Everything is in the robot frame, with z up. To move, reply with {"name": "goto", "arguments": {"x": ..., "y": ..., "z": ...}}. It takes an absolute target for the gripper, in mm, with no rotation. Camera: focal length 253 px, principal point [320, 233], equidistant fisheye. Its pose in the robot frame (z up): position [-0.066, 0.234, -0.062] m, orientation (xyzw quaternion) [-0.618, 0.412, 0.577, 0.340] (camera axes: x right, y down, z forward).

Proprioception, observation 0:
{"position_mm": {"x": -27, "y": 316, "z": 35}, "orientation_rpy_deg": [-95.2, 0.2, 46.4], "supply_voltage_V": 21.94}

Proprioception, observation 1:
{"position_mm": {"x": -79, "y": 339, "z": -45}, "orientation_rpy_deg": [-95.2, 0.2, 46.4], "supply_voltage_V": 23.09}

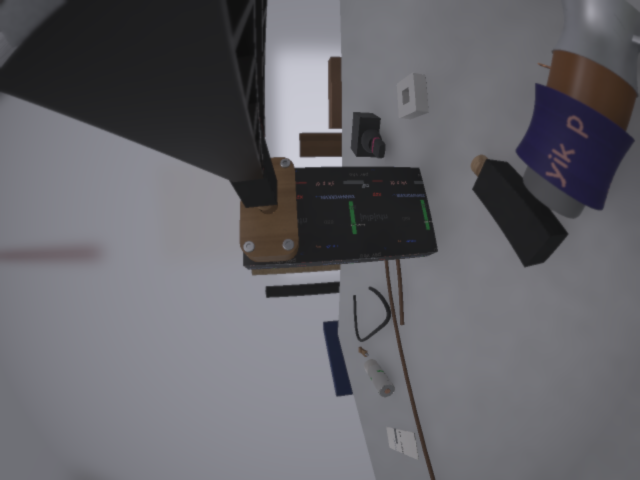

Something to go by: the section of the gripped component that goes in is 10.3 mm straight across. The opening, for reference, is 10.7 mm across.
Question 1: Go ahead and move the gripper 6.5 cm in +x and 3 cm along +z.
{"name": "goto", "arguments": {"x": -14, "y": 339, "z": -15}}
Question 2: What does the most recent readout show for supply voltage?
23.09 V
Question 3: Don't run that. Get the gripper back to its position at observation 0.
{"name": "goto", "arguments": {"x": -27, "y": 316, "z": 35}}
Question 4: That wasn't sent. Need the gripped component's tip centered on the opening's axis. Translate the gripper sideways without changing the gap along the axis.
{"name": "goto", "arguments": {"x": -79, "y": 339, "z": -47}}
